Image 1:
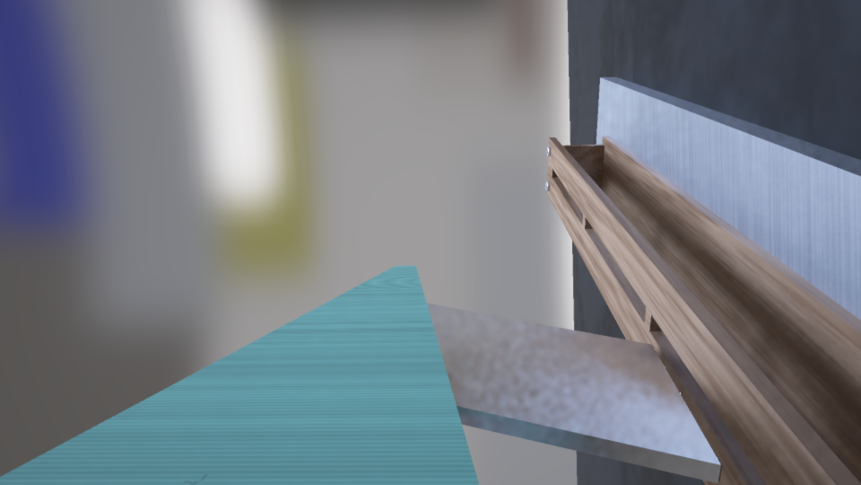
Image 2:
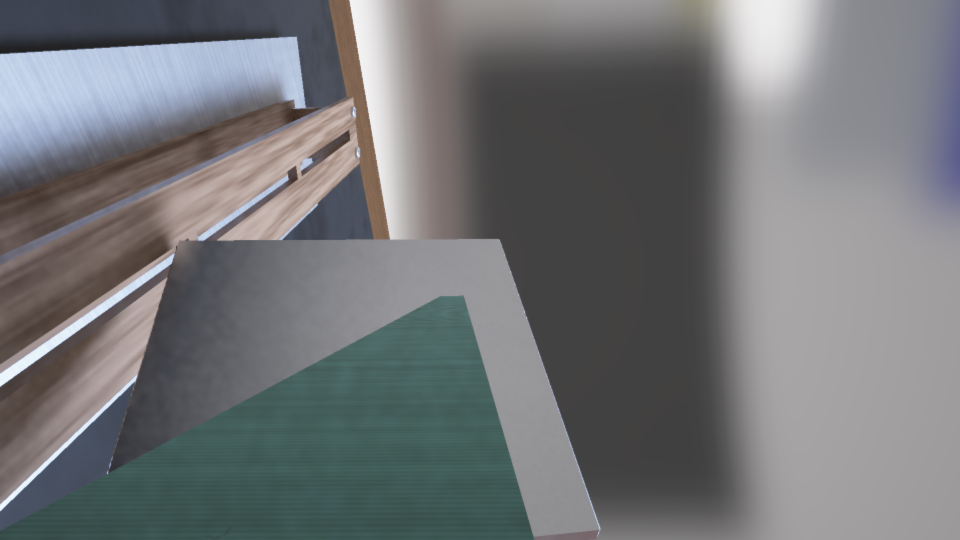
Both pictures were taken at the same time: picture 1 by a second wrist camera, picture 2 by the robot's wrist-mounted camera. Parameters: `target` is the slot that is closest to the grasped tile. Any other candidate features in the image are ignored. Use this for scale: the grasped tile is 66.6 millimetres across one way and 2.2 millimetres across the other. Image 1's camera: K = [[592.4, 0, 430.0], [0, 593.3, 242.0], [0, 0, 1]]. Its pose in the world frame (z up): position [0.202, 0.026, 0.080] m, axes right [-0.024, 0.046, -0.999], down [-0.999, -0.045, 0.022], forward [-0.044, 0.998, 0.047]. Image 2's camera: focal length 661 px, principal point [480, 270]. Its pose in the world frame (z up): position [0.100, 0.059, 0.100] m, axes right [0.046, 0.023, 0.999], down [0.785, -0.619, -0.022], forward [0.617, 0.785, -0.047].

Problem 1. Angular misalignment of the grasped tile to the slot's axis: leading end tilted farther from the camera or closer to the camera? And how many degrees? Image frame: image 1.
closer, 8 deg
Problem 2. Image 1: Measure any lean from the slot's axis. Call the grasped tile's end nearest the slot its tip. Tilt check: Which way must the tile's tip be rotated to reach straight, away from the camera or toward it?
The tip must be rotated 8° away from the camera.
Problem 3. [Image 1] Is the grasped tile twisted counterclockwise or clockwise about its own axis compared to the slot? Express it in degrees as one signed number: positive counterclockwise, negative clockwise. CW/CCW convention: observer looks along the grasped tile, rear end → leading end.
17
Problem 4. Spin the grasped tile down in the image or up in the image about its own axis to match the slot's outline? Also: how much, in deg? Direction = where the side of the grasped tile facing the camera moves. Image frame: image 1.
down, 17 deg
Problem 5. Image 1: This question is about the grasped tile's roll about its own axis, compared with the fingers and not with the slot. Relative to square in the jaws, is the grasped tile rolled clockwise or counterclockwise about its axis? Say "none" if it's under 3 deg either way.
counterclockwise
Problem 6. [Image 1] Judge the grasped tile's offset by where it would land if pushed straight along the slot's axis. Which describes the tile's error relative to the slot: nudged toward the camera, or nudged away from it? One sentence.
It's nudged toward the camera.
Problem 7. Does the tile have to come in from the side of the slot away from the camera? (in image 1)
No
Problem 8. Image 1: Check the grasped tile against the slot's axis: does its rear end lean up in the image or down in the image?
up
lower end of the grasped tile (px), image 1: [675, 391]
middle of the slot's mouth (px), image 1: [710, 415]
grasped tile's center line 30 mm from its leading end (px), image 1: [499, 356]
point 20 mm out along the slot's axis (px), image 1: [596, 416]
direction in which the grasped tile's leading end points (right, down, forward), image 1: [0.96, 0.15, -0.24]
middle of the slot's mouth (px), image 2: [89, 319]
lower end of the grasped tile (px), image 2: [140, 372]
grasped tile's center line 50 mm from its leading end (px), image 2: [465, 358]
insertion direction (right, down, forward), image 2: [-1.00, 0.02, 0.05]
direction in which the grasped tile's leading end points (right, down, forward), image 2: [-0.98, 0.01, -0.21]
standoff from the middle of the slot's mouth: 8.1 mm
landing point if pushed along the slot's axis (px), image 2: [88, 373]
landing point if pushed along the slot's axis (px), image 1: [724, 391]
